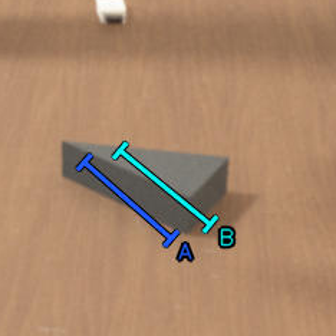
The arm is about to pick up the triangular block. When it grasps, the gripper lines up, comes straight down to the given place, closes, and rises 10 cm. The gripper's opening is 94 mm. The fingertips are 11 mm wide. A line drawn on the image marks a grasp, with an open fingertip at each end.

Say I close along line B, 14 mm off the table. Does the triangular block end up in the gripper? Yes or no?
Yes
